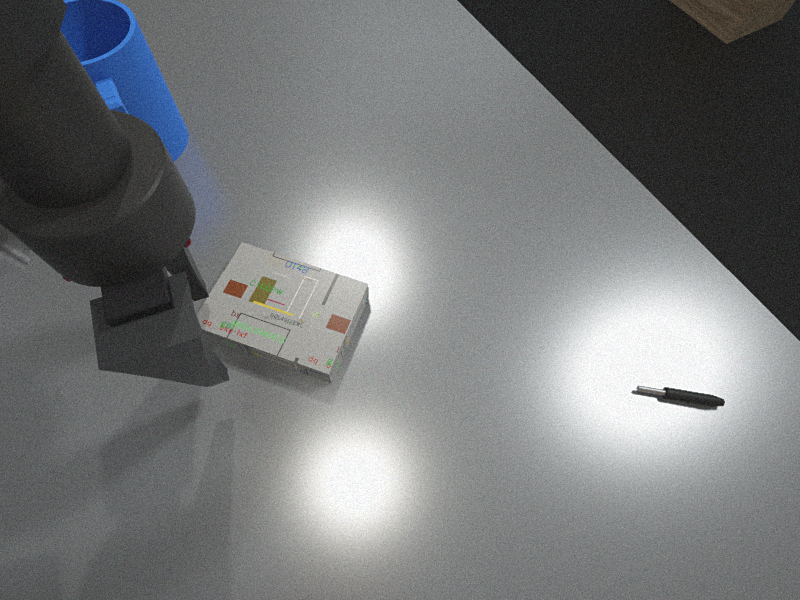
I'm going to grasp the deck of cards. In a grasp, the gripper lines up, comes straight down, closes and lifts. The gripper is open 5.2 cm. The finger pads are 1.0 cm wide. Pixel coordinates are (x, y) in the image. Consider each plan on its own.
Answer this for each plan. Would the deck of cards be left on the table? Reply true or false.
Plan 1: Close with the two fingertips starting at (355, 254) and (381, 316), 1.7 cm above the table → true
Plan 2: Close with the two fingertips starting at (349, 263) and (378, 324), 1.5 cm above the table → true
